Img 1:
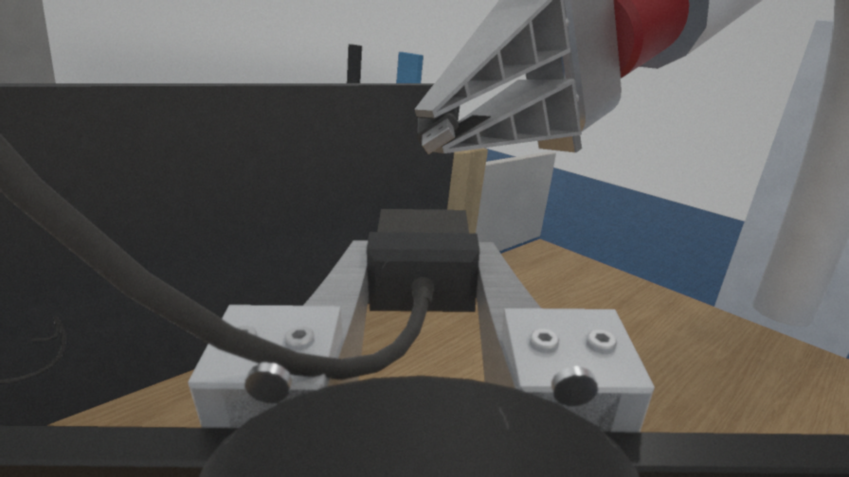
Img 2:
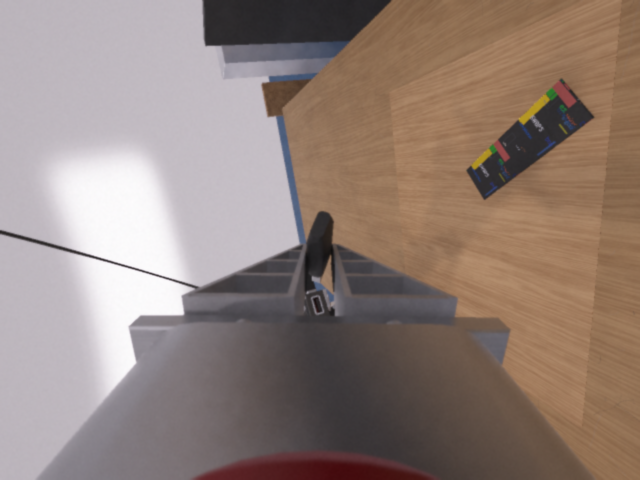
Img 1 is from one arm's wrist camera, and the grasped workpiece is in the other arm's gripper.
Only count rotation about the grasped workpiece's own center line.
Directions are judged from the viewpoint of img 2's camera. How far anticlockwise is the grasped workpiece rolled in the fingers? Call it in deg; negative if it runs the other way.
-19
